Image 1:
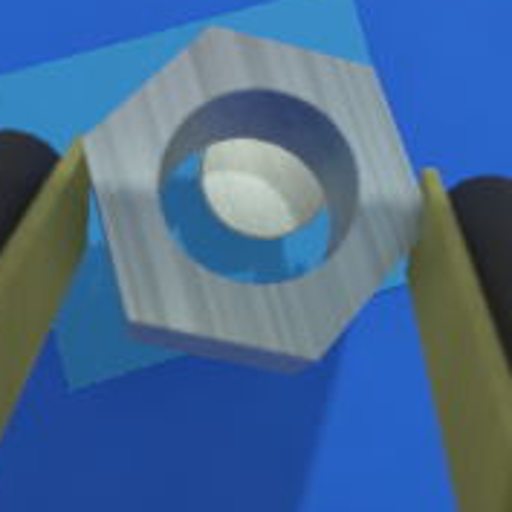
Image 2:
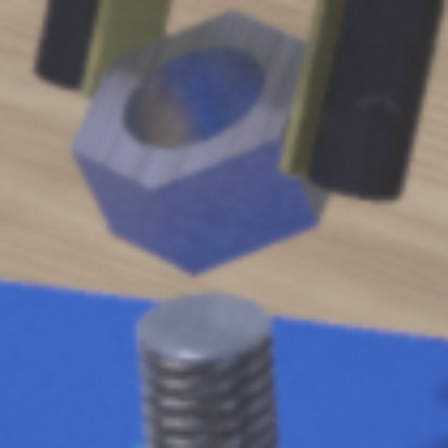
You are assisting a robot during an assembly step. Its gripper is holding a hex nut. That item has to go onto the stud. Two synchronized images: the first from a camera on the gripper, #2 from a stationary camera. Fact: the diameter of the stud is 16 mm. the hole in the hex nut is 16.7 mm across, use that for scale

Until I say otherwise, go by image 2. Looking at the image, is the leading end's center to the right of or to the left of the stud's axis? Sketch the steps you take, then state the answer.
Leading end at (234, 187), stud at (203, 322)
Gap along the axis ≈ 16.2 mm
Pushed straight on, it lands at (242, 314)
Its miss has a component of 38.7 px to the right
Scale that way ≈ 8.82 px/mm
Offset = 38.7 / 8.82 = 4.4 mm
Answer: Right
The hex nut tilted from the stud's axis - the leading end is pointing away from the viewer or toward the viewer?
Away
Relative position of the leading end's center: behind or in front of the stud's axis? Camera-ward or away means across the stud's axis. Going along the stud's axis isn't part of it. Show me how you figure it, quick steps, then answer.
Leading end at (234, 187), stud at (203, 322)
Gap along the axis ≈ 16.2 mm
Pushed straight on, it lands at (242, 314)
Its miss has a component of 5.8 px away from the viewer
Scale that way ≈ 4.13 px/mm
Offset = 5.8 / 4.13 = 1.4 mm
Answer: Behind
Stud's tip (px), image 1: (267, 171)
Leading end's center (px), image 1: (244, 221)
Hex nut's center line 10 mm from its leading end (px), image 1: (256, 193)
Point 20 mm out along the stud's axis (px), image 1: (272, 183)
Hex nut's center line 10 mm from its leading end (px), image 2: (204, 121)
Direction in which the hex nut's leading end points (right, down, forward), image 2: [0.28, 0.70, 0.65]
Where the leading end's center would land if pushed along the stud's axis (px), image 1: (244, 205)
